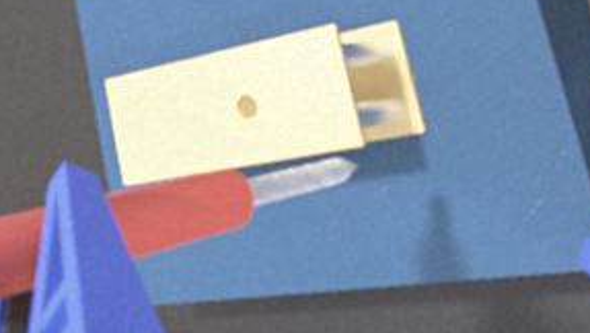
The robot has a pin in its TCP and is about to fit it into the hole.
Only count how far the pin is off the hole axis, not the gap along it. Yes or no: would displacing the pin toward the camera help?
No

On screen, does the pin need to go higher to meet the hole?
Yes
